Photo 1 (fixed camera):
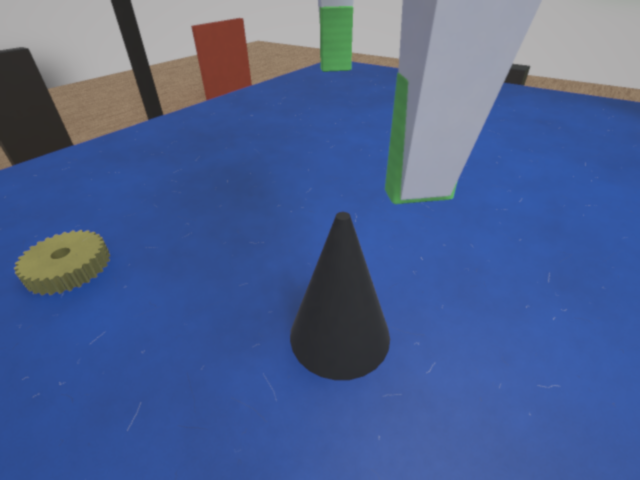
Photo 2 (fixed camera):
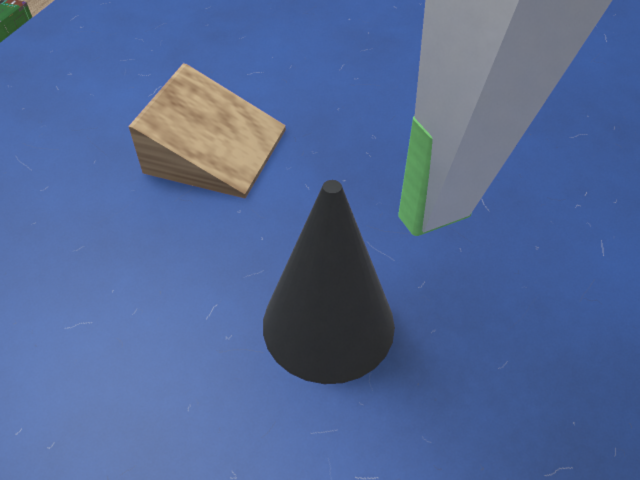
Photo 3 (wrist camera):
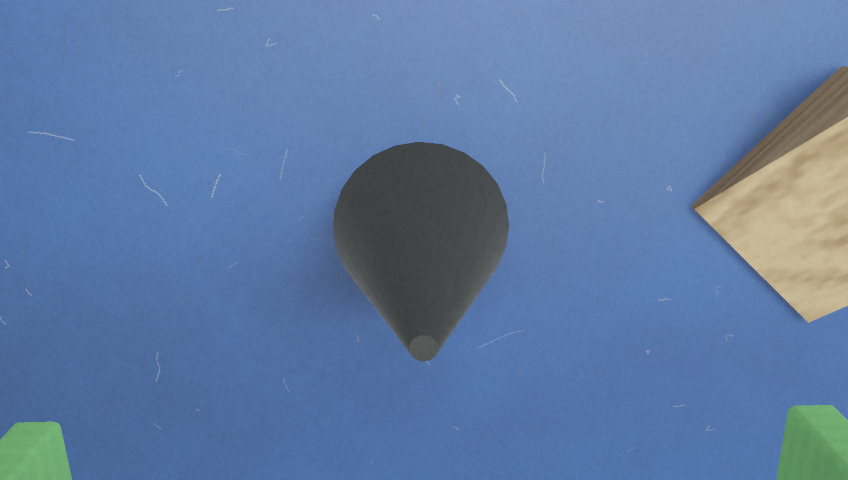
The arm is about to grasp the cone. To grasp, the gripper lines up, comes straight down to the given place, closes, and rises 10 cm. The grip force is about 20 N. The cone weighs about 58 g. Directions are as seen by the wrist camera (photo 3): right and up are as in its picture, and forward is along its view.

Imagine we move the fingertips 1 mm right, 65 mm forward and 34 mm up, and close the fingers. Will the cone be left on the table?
Yes

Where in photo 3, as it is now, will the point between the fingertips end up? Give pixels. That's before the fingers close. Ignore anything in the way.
[429, 227]

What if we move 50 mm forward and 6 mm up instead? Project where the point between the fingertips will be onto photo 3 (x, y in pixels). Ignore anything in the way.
[425, 354]

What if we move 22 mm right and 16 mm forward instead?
[555, 423]

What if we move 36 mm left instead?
[174, 451]

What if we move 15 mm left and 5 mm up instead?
[320, 417]

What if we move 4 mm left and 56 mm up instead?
[399, 67]

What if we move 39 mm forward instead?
[425, 393]

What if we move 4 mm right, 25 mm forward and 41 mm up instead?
[445, 184]
